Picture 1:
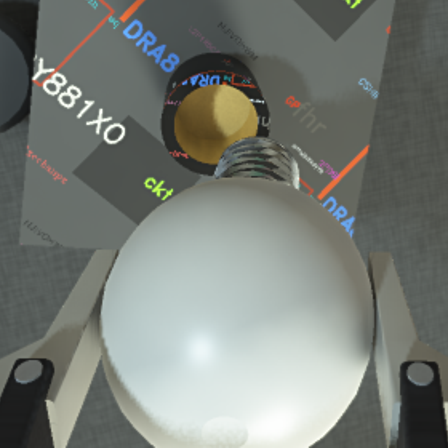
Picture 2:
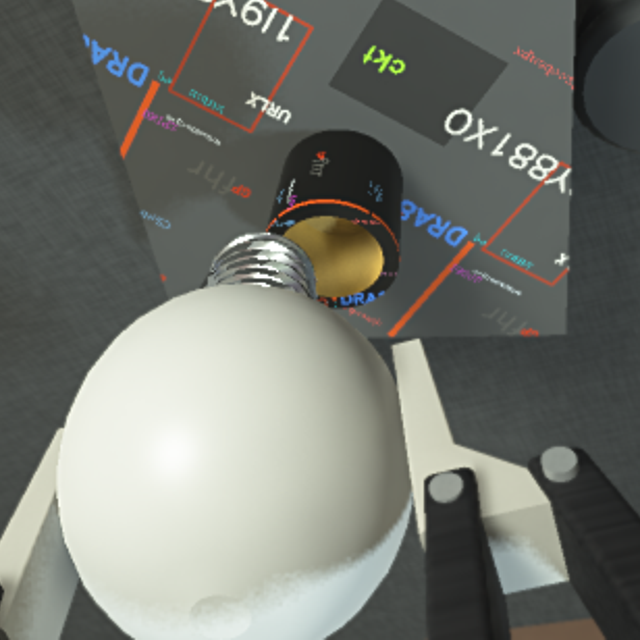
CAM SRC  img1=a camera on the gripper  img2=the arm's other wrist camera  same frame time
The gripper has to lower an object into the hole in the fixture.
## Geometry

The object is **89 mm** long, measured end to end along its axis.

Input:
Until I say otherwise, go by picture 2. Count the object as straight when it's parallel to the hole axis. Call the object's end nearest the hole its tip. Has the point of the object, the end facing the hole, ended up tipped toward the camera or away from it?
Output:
Away from it

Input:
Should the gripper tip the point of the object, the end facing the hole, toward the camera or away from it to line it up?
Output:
Toward the camera

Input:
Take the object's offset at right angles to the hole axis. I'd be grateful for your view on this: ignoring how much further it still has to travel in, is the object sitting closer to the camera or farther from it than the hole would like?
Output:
closer

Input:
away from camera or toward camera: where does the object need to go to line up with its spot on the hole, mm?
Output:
away from camera, 4.2 mm

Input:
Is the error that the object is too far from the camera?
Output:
No

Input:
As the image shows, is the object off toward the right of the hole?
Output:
No

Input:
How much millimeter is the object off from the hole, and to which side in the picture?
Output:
15.4 mm to the left

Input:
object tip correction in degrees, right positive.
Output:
4.4
